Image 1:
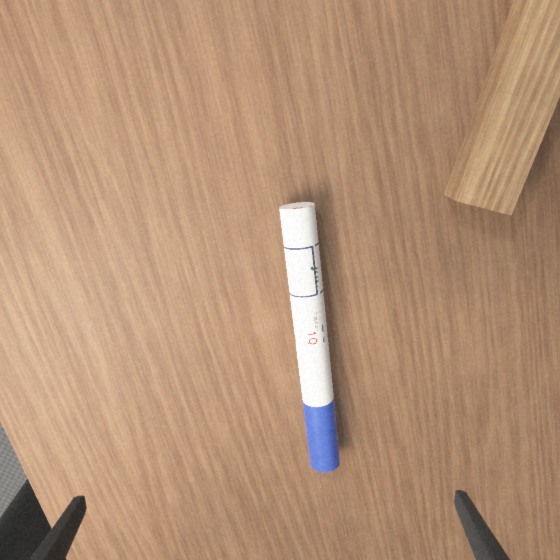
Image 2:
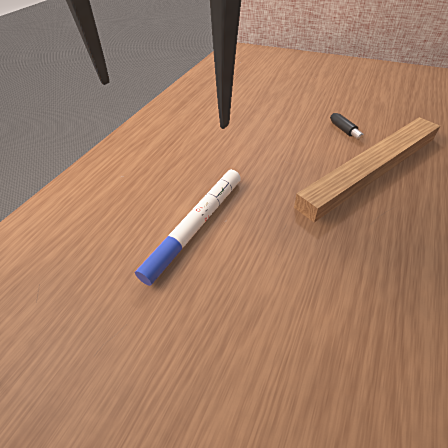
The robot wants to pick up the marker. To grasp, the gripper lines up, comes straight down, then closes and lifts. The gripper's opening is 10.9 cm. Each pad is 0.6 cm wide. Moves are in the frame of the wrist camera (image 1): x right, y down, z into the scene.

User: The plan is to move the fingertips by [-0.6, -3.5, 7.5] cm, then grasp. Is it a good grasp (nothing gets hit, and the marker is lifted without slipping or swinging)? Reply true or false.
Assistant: false

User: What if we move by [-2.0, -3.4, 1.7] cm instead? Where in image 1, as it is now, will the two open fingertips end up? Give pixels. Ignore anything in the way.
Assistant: [46, 377] and [376, 371]

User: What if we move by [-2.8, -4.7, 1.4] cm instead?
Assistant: [18, 338] and [353, 333]

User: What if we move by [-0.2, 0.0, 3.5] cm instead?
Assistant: [117, 459] and [415, 454]

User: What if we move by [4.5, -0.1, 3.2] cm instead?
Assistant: [245, 459] and [548, 454]

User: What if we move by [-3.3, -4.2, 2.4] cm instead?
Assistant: [17, 350] and [333, 344]

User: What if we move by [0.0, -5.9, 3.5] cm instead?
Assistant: [123, 298] and [420, 293]

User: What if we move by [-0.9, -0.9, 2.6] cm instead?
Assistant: [89, 443] and [402, 439]
